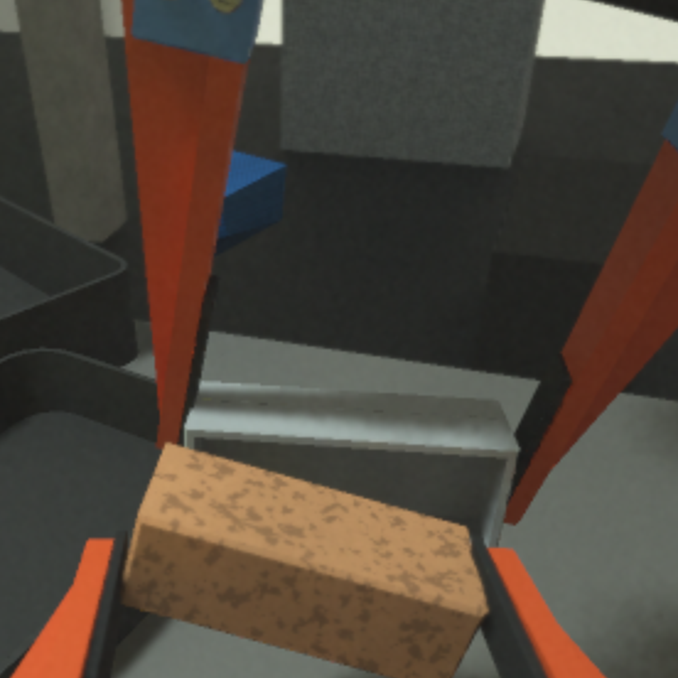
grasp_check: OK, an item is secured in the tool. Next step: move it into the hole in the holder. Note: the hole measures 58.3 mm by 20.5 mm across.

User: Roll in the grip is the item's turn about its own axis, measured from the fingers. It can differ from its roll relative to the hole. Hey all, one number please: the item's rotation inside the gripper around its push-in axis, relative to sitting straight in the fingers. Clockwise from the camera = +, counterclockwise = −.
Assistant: 13°
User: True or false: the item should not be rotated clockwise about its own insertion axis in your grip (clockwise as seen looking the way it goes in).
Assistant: True
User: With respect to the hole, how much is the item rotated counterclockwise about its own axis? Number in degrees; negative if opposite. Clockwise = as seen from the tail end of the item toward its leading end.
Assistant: -13
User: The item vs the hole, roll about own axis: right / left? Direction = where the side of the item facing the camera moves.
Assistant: right
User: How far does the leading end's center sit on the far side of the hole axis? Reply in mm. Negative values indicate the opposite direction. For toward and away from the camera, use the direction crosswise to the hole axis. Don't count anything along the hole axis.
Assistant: -0.5
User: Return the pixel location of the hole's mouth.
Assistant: (343, 495)
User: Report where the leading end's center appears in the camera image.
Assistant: (303, 523)
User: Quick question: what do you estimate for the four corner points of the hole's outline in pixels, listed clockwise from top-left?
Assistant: (194, 437), (507, 458), (487, 551), (194, 529)
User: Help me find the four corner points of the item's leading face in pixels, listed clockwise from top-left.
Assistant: (170, 445), (459, 527), (427, 595), (152, 519)
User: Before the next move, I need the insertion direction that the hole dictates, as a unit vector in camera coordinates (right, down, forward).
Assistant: [0.10, -0.52, 0.85]
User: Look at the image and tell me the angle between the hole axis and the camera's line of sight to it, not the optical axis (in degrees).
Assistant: 29 deg
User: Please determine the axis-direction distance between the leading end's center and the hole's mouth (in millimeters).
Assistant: 11.6 mm
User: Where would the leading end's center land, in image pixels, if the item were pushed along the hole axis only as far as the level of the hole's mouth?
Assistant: (305, 492)
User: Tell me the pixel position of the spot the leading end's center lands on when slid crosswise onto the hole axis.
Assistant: (344, 526)
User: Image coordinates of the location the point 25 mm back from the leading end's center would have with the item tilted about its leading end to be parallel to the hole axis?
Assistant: (298, 603)
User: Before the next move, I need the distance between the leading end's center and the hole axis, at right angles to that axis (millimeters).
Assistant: 7.4 mm
